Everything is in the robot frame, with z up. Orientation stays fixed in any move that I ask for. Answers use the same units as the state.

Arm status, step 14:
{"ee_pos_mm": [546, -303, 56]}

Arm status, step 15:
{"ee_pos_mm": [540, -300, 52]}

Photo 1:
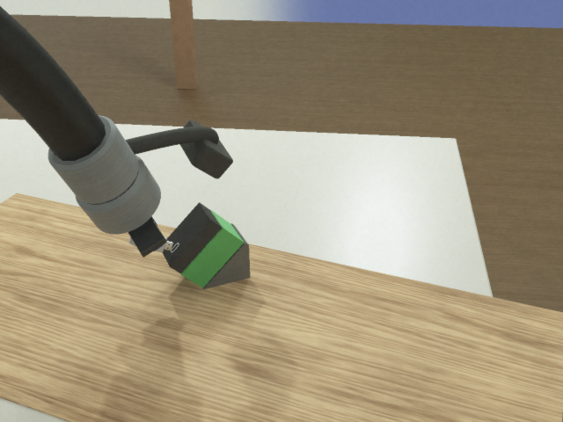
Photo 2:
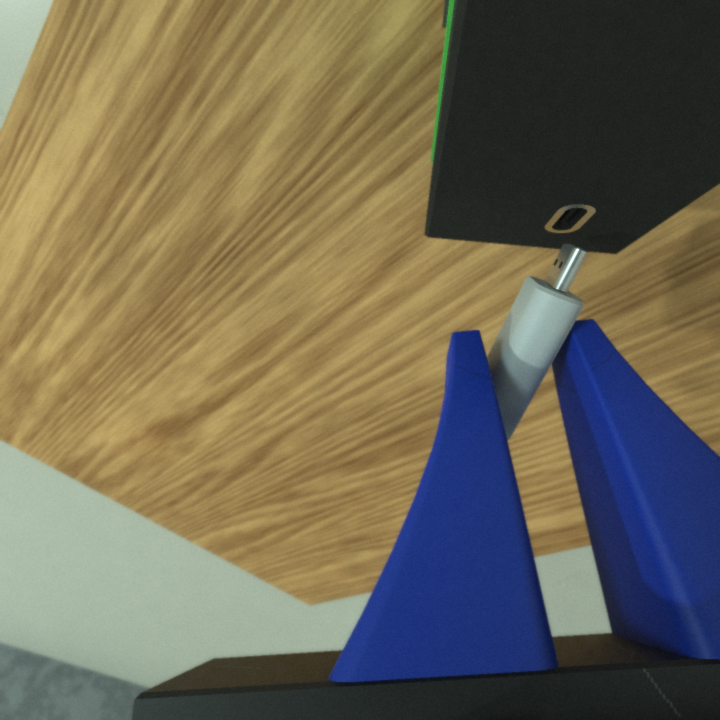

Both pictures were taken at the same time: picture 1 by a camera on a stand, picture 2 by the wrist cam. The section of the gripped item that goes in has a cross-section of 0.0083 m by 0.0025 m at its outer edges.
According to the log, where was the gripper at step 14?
[546, -303, 56]
